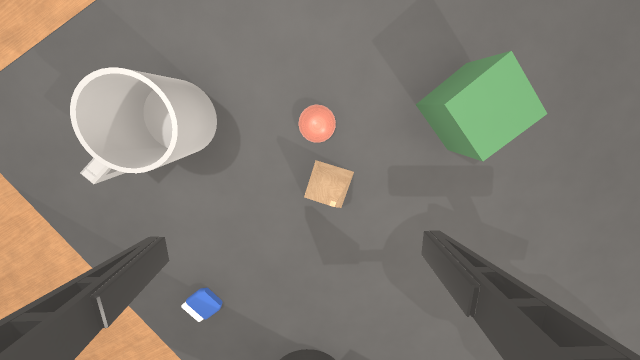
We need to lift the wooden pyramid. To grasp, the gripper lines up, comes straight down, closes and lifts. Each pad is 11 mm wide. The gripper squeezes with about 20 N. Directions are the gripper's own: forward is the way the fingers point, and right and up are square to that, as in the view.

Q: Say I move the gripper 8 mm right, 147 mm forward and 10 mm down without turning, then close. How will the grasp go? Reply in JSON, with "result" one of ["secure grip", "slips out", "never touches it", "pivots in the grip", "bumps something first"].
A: {"result": "secure grip"}
